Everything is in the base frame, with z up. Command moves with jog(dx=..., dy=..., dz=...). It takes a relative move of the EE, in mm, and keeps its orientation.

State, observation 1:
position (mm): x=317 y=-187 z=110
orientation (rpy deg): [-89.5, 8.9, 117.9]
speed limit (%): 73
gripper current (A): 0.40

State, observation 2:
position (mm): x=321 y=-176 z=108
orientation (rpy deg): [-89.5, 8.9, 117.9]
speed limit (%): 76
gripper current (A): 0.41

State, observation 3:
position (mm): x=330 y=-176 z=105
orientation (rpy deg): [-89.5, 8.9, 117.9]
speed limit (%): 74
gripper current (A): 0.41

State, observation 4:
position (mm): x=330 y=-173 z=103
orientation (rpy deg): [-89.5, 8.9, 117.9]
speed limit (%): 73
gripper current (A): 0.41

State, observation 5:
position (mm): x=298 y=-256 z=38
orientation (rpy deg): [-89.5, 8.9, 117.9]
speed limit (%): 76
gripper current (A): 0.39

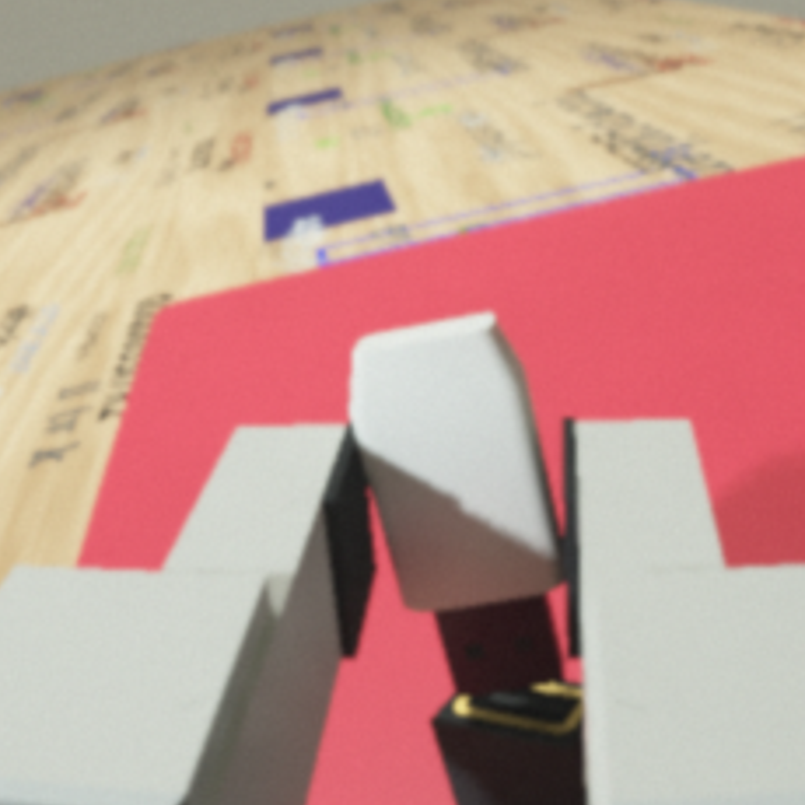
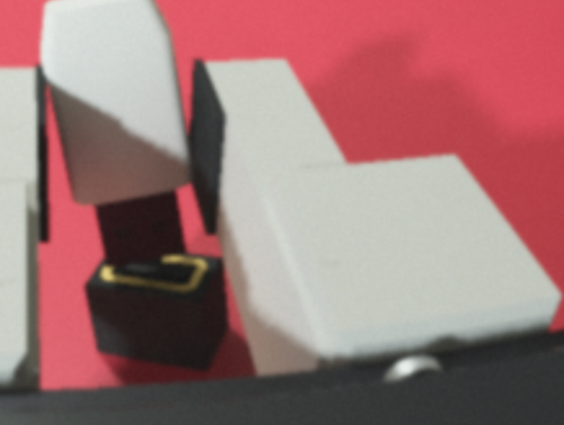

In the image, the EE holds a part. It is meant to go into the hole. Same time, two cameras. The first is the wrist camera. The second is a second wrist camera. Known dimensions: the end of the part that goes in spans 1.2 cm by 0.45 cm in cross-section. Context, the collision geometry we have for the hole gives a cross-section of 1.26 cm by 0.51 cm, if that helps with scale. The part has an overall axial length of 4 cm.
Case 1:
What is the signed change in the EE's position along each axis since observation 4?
x=-32 y=-83 z=-65
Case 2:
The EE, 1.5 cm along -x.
jog(dx=-15, dy=0, dz=0)
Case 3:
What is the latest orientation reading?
[-89.5, 8.9, 117.9]
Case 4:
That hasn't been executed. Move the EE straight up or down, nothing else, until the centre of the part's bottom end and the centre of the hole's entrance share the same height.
jog(dx=0, dy=0, dz=-2)
